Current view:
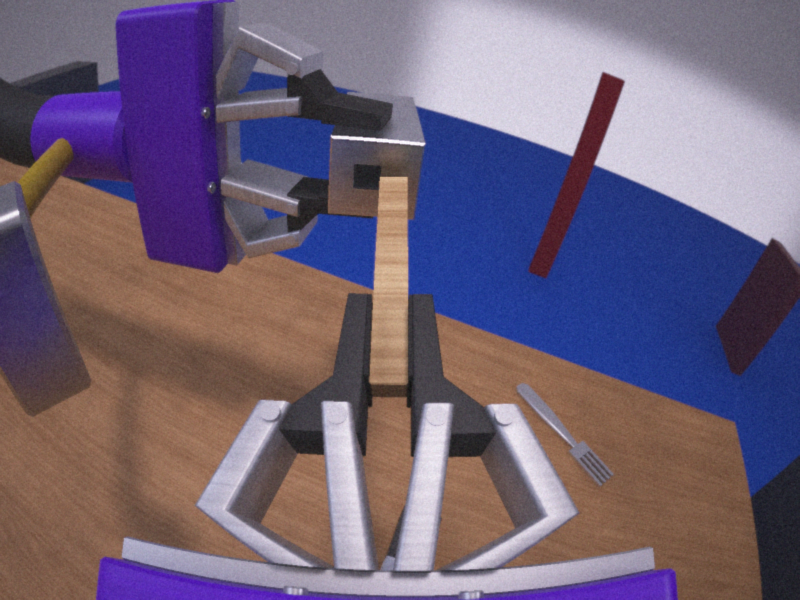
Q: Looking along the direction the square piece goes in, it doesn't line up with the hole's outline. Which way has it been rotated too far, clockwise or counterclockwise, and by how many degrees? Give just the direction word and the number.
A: counterclockwise 6
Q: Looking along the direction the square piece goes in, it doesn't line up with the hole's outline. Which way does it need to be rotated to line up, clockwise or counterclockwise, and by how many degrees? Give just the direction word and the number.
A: clockwise 6
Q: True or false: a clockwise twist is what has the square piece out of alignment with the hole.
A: False
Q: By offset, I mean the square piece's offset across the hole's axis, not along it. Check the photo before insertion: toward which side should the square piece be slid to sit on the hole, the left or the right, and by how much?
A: The left, 9.6 mm
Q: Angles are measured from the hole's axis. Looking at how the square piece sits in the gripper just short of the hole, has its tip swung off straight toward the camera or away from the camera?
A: Its tip has swung 18° toward the camera.
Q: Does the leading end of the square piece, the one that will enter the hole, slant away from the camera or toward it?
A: toward
